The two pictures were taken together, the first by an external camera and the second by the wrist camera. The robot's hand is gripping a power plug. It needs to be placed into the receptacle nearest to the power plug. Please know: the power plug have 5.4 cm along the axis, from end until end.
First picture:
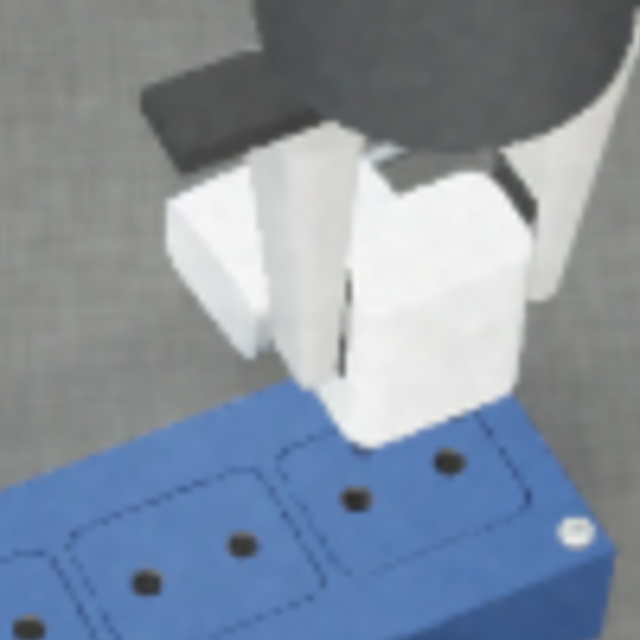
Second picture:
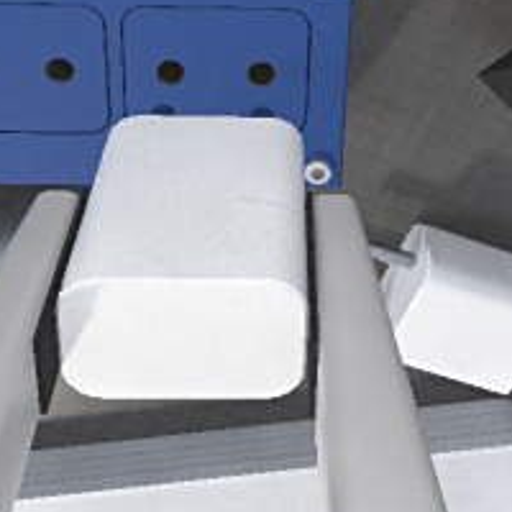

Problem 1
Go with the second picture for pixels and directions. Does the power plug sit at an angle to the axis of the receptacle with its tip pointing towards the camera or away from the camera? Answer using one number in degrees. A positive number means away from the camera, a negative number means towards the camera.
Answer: 0

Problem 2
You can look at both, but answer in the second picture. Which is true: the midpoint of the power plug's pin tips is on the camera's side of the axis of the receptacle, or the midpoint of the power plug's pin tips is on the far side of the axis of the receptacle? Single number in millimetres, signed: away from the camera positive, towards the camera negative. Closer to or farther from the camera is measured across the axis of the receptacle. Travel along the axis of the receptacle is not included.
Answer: -0.2
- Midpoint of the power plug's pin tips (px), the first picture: [409, 431]
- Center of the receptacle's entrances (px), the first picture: [403, 480]
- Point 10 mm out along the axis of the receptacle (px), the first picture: [406, 448]
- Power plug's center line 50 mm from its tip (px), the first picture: [424, 257]
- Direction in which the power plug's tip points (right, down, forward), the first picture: [0.01, 0.61, 0.79]
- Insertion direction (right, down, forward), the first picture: [0.01, 0.61, 0.79]
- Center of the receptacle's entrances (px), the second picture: [216, 73]
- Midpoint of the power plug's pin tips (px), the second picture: [213, 113]
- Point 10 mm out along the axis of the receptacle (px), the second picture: [212, 100]
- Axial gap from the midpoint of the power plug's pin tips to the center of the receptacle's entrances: 14.8 mm
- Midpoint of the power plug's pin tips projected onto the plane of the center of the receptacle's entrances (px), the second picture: [218, 72]
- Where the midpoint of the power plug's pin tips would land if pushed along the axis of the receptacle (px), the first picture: [404, 479]
